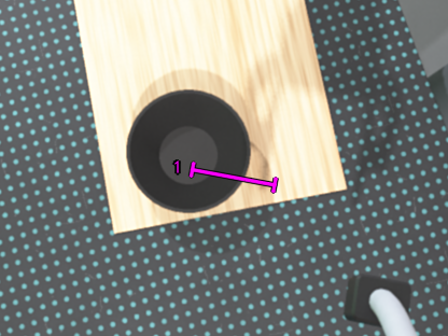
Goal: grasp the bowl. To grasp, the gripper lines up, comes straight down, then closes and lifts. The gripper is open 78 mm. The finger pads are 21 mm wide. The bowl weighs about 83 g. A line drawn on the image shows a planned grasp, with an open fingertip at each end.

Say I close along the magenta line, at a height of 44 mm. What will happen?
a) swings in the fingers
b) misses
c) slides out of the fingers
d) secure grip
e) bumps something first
b
